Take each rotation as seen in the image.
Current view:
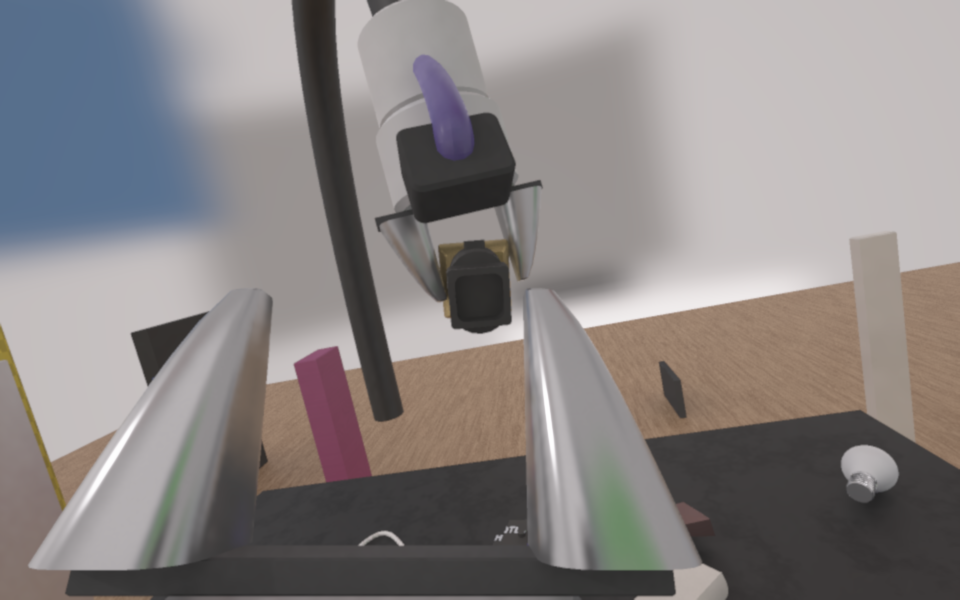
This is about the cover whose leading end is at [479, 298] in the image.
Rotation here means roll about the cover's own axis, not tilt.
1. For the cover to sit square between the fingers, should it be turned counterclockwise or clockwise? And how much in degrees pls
8° counterclockwise
